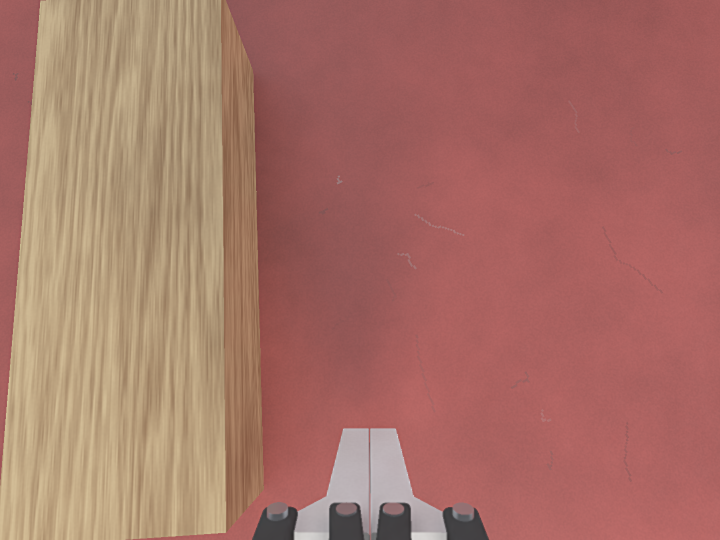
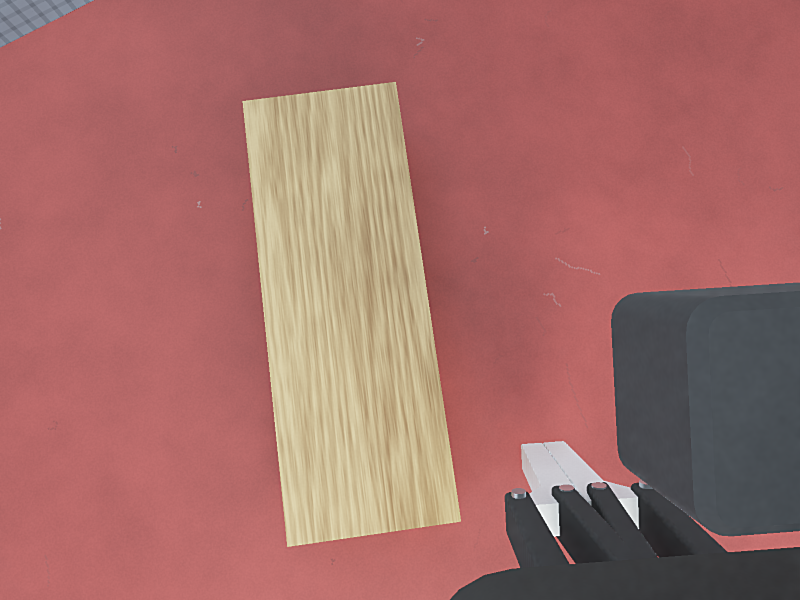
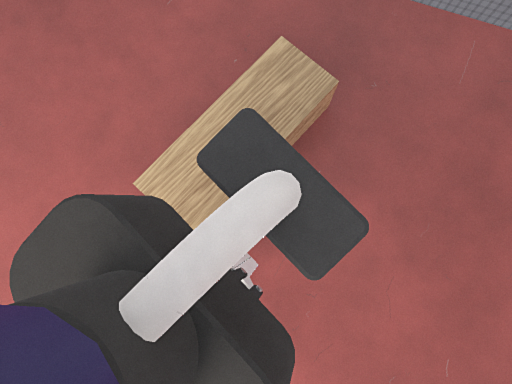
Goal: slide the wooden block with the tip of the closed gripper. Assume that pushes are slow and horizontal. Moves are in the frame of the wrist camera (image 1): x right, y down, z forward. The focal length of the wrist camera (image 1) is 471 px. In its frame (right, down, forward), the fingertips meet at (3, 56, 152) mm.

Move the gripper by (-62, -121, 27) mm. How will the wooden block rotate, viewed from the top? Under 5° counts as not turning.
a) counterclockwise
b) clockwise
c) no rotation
a

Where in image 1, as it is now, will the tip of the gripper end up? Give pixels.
(205, 100)

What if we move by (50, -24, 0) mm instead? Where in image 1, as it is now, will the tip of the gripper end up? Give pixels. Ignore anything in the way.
(523, 369)
